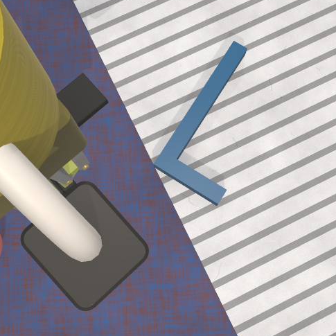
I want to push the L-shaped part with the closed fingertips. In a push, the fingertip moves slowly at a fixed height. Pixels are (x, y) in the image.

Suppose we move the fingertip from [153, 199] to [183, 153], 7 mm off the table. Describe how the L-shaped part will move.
It slides along with almost no turn.
